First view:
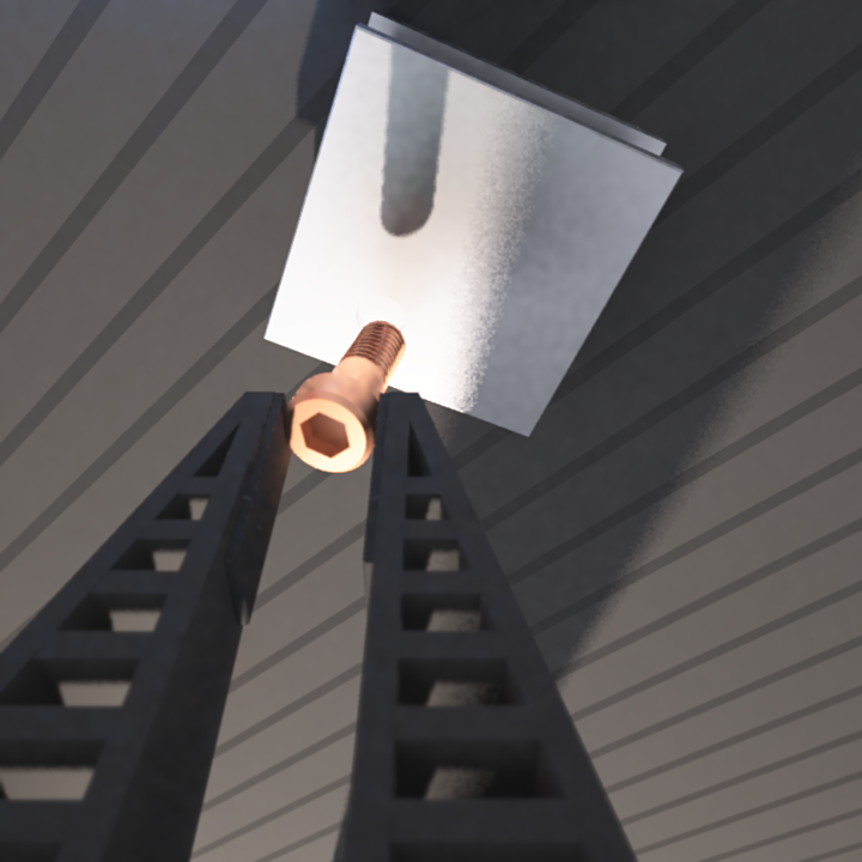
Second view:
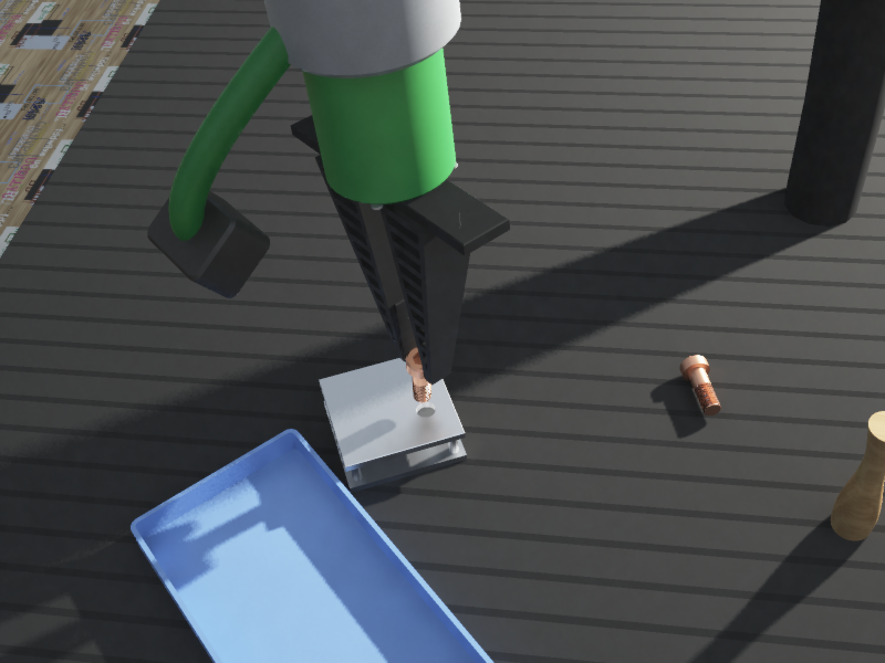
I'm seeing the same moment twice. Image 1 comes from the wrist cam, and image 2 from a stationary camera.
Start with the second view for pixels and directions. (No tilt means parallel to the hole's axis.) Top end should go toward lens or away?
away

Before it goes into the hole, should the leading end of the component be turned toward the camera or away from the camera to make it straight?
toward

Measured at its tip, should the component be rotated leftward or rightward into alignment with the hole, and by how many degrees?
Rightward, 3°

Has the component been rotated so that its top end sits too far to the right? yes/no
yes

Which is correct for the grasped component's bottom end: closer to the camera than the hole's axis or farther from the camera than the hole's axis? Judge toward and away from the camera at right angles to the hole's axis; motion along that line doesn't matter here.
farther

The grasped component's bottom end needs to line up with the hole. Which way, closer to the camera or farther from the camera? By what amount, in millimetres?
closer, 1.6 mm
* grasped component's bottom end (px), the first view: (382, 342)
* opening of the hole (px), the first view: (380, 318)
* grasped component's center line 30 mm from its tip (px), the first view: (334, 421)
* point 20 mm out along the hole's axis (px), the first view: (366, 366)
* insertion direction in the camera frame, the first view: [0.08, -0.57, 0.82]
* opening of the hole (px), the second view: (425, 409)
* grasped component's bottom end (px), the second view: (422, 395)
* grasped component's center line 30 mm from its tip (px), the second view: (421, 363)
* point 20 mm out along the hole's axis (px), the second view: (423, 385)
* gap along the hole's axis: 10.4 mm
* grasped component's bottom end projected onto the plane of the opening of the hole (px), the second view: (423, 407)
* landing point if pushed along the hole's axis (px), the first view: (389, 318)
